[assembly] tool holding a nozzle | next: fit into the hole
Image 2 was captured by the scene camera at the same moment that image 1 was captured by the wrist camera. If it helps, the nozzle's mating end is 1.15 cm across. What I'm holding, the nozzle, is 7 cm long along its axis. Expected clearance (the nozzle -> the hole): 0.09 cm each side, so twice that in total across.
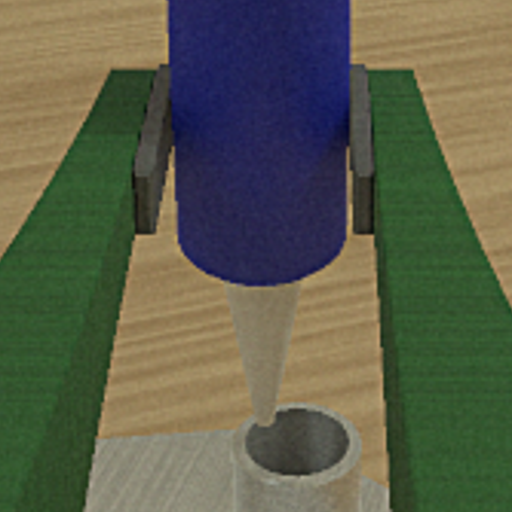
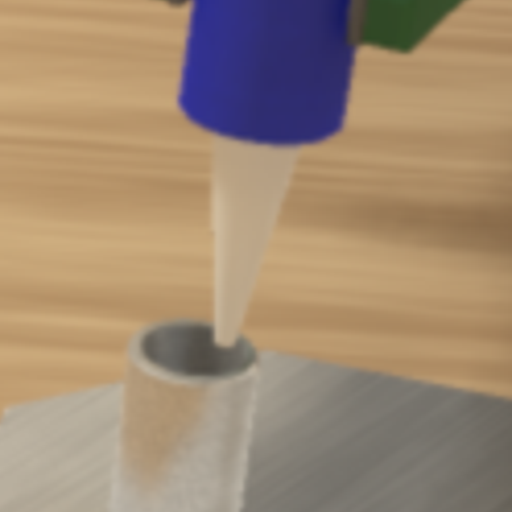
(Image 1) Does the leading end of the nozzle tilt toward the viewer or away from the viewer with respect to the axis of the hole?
away
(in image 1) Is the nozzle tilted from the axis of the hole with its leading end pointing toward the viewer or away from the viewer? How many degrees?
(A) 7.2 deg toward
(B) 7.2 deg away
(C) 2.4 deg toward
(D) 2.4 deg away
B
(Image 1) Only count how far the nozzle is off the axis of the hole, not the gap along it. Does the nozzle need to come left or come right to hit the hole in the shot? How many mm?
Right, 4 mm
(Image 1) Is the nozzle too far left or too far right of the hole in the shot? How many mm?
Left, 4 mm
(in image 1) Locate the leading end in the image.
(264, 420)
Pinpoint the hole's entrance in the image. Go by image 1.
(297, 441)
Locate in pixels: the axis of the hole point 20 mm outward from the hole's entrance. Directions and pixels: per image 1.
(296, 307)
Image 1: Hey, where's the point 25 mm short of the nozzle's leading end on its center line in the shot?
(262, 265)
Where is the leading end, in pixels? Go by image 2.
(224, 343)
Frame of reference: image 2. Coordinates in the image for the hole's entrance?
(193, 349)
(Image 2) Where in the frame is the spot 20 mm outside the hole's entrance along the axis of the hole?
(210, 207)
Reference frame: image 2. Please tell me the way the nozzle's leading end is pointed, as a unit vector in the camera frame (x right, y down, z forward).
[-0.09, 0.90, 0.42]
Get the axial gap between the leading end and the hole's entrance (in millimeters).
3
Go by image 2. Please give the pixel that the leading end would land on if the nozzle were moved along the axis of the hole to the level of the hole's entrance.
(222, 360)
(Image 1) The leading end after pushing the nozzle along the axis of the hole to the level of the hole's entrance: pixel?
(264, 436)
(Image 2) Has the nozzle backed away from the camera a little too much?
No
